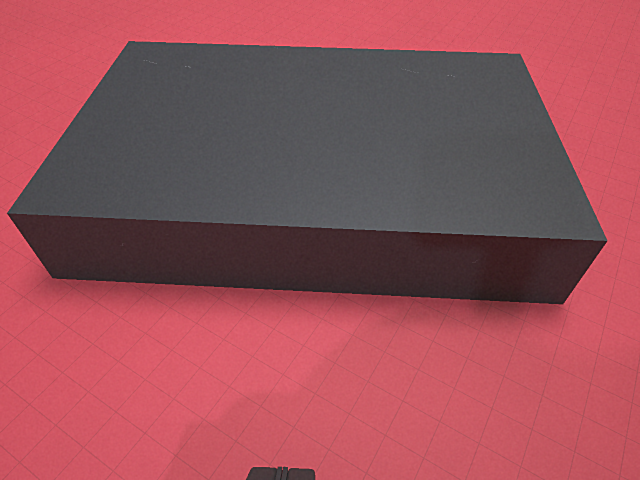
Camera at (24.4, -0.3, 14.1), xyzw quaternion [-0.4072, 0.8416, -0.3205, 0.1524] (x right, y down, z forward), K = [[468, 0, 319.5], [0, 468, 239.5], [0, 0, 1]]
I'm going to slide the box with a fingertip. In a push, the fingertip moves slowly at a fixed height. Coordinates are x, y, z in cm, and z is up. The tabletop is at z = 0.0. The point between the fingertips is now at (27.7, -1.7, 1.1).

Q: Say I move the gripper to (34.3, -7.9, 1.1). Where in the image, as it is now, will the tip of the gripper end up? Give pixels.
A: (313, 220)

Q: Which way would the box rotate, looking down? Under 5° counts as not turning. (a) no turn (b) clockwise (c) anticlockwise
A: a
